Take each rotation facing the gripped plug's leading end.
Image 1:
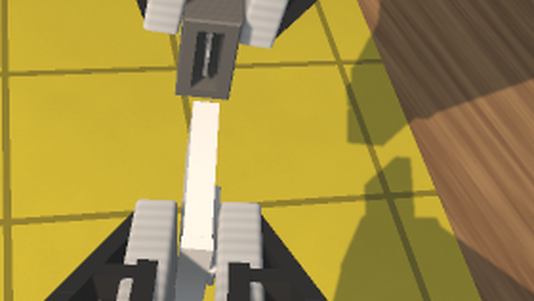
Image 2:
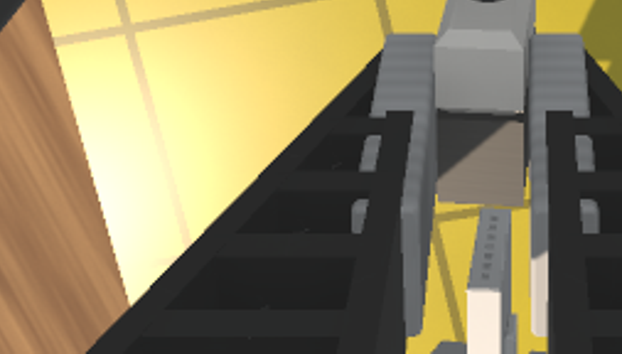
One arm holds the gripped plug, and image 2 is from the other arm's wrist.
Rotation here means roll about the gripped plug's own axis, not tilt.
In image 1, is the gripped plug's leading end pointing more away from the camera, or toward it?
Away
